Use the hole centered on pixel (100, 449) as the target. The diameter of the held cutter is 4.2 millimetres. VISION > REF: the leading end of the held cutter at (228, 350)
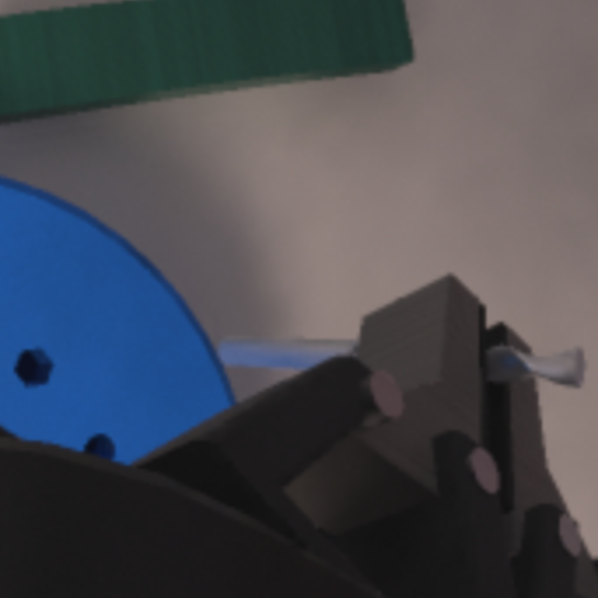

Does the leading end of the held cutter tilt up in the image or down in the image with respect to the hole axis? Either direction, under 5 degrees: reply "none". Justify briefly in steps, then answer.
Leading end at (228, 350)
50 mm back along its center line: (498, 363)
If it were straight, that would be at (381, 350)
The difference has a component of 14.0 px down in the image
At about 9.35 px/mm, that's 14.0 / 9.35 = 1.5 mm
Its rear end leans asin(1.5 / 50) = 2° that way, so its leading end points up in the image
Answer: none
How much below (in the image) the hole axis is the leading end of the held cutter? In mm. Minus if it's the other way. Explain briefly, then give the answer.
Leading end at (228, 350), hole at (100, 449)
Gap along the axis ≈ 16.3 mm
Pushed straight in, it lands at (196, 350)
Its miss has a component of 98.4 px up in the image
Scale that way ≈ 6.49 px/mm
Offset = 98.4 / 6.49 = 15.2 mm
Answer: -15.2
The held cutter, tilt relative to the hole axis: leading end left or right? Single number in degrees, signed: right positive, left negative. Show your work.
Leading end at (228, 350)
50 mm back along its center line: (498, 363)
If it were straight, that would be at (381, 350)
The difference has a component of 128.7 px right
At about 8.17 px/mm, that's 128.7 / 8.17 = 15.8 mm
Its rear end leans asin(15.8 / 50) = 18° that way, so its leading end points left
Answer: -18
